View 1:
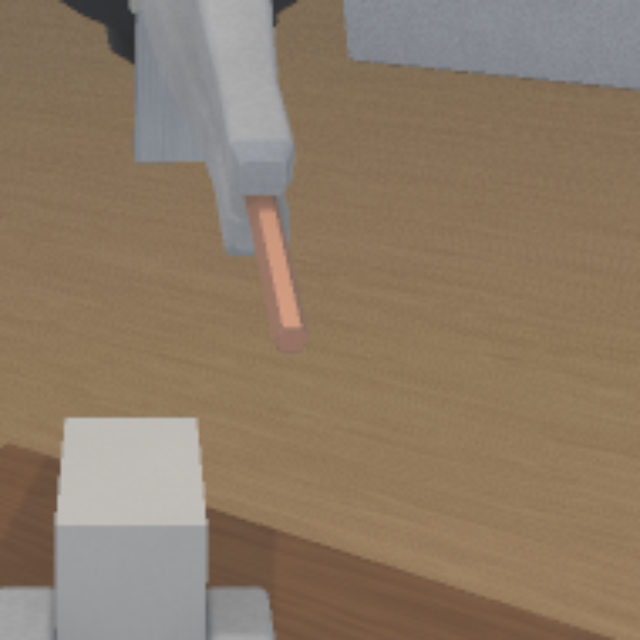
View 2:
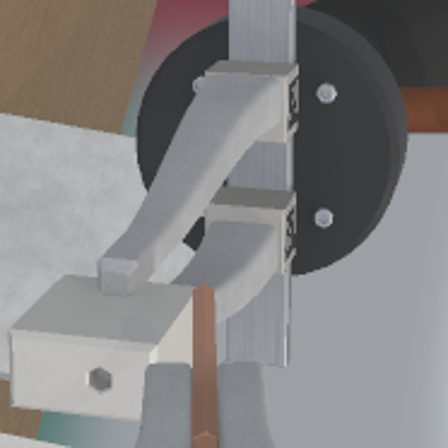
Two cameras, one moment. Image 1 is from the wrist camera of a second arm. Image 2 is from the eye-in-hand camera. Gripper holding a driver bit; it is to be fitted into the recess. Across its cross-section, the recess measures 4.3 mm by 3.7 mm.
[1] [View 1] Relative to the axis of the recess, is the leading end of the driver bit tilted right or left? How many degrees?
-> 1° right
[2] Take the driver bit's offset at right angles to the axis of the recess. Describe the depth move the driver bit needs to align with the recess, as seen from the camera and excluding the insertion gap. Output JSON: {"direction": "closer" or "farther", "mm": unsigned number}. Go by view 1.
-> {"direction": "farther", "mm": 15.4}
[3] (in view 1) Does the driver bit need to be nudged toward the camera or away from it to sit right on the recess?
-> Away from it
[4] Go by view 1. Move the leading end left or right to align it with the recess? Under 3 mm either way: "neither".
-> left
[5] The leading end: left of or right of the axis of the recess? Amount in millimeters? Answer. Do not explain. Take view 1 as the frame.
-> 18.4 mm right
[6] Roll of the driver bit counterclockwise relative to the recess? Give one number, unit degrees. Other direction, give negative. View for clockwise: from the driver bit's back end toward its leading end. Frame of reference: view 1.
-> 0
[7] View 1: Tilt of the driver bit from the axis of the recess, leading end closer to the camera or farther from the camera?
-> farther
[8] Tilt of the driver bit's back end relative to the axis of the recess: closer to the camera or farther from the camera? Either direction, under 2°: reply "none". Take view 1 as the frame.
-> closer
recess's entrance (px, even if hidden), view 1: (131, 499)
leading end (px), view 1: (291, 341)
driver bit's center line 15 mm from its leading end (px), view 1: (275, 265)
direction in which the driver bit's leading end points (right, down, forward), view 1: [0.04, 0.49, -0.87]
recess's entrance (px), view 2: (98, 380)
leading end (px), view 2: (204, 294)
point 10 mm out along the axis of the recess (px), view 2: (77, 408)
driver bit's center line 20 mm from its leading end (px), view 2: (204, 353)
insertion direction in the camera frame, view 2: [0.23, -0.19, 0.96]
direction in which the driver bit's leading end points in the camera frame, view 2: [-0.03, -0.24, 0.97]
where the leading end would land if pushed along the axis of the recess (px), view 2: (204, 293)
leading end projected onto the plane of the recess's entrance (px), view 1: (291, 342)
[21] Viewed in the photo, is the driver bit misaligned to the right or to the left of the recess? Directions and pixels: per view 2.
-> Right
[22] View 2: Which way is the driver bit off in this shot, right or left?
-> It's off to the right.
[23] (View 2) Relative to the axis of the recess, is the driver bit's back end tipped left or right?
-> right
